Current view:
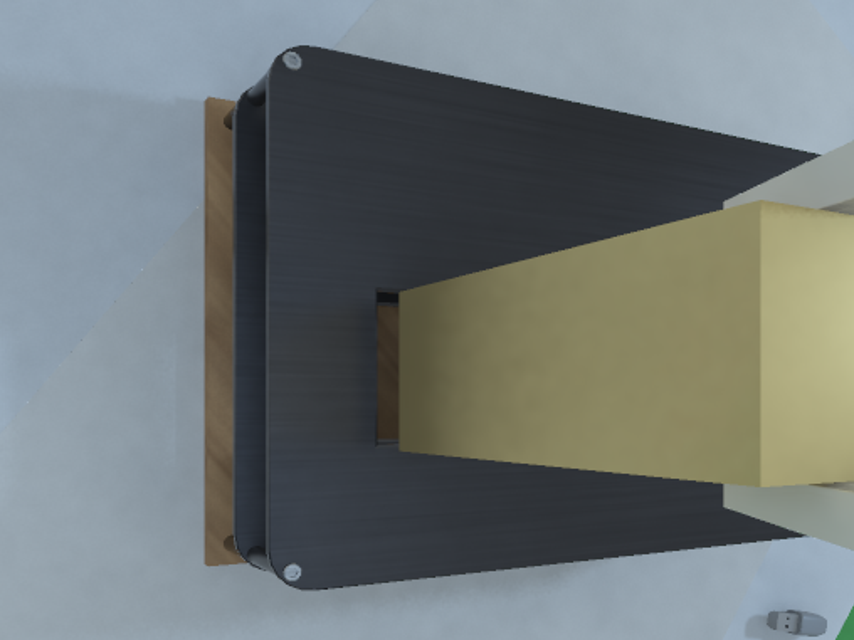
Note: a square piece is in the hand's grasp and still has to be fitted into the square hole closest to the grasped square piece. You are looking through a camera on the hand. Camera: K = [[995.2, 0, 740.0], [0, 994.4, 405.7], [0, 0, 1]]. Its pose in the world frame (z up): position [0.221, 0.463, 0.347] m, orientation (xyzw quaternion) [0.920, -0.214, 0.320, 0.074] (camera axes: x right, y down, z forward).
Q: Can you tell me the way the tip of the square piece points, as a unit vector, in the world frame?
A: [0.00, 0.00, -1.00]
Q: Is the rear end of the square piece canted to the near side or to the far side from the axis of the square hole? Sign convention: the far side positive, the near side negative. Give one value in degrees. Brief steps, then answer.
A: Tip at (474, 373)
50 mm back along its center line: (563, 367)
If it were straight, that would be at (563, 367)
The difference has a component of 0.0 px to the near side
At about 3.85 px/mm, that's 0.0 / 3.85 = 0.0 mm
Its rear end leans asin(0.0 / 50) = 0° that way
Answer: 0
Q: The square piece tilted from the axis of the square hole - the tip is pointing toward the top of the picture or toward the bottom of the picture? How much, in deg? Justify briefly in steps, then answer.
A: Tip at (474, 373)
50 mm back along its center line: (563, 367)
If it were straight, that would be at (563, 367)
The difference has a component of 0.0 px toward the top of the picture
At about 4.32 px/mm, that's 0.0 / 4.32 = 0.0 mm
Its rear end leans asin(0.0 / 50) = 0° that way
Answer: 0°
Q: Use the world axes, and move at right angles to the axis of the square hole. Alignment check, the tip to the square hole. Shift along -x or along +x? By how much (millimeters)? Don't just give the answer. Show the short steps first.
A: Move toward the bottom of the picture ≈ -1.4 mm, along [-0.36, -0.93, 0.00]
Move to the far side ≈ 0.6 mm, along [0.93, -0.36, 0.00]
x: -1.4 × -0.36 + 0.6 × 0.93 = 1.1 mm
Answer: +x, 1.1 mm
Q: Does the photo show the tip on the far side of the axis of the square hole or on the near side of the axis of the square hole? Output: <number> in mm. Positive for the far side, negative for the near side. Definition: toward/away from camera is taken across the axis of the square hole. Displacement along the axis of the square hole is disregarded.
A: -0.6
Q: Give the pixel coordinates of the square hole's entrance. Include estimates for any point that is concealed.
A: (452, 369)
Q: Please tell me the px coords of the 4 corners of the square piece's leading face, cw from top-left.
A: (399, 292), (543, 302), (543, 447), (399, 451)
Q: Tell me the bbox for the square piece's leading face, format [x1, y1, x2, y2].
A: [399, 292, 543, 451]
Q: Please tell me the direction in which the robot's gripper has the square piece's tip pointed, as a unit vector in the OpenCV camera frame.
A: [-0.62, 0.00, 0.78]
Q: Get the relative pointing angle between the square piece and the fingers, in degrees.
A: 0°
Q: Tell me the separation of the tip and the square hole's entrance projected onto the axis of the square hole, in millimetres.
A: 16.2 mm
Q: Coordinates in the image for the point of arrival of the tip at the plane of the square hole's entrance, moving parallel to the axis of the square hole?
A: (451, 374)
